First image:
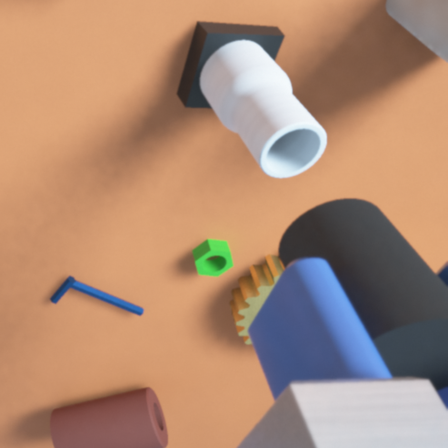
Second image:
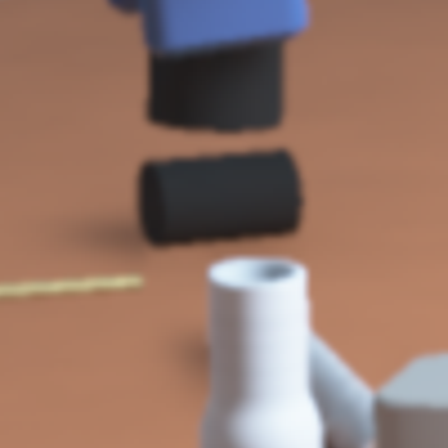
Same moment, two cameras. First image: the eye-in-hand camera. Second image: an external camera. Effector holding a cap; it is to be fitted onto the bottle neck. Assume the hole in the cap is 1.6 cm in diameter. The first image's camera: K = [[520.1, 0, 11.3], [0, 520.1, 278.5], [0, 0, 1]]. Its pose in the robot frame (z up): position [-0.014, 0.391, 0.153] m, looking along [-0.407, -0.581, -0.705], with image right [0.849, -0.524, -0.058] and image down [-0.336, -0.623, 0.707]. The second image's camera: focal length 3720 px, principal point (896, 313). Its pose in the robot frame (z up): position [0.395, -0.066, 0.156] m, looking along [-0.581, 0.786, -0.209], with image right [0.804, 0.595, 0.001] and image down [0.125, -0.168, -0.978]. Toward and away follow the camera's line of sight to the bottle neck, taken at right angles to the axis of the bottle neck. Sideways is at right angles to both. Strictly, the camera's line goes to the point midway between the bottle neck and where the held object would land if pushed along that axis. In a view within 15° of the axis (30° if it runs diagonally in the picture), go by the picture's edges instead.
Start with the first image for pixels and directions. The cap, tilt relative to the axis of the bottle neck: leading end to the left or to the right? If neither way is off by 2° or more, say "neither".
neither
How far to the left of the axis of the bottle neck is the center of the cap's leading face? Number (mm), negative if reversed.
4.0
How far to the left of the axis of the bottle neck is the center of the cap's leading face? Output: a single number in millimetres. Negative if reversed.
4.0
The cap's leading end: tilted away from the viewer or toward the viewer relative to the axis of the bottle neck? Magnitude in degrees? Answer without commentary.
5.8° away
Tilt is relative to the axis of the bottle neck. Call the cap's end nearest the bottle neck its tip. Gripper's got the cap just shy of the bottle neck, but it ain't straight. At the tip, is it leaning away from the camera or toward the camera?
Away
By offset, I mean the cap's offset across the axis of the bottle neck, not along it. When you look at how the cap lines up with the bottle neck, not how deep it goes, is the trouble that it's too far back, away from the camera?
Yes
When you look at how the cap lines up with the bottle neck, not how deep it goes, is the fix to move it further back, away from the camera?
No
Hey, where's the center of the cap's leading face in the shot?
(329, 238)
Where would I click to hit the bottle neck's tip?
(292, 151)
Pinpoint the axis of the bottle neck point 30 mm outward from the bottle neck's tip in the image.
(360, 240)
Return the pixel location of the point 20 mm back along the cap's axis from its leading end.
(378, 309)
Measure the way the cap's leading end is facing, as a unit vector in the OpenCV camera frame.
[0.04, -0.66, 0.75]
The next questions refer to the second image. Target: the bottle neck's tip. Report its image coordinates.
(256, 272)
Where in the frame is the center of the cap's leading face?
(214, 122)
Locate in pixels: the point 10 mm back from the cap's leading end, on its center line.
(216, 54)
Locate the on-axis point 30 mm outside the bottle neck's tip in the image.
(252, 72)
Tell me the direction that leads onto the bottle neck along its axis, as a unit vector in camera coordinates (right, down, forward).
[-0.03, 0.96, 0.29]
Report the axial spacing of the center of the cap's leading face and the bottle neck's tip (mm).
22.9
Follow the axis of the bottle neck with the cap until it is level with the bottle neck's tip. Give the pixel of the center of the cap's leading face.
(218, 275)
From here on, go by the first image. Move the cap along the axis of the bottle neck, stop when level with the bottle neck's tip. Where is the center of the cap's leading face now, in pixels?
(283, 173)
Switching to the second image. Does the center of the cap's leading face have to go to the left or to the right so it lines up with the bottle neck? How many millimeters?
5.5 mm right
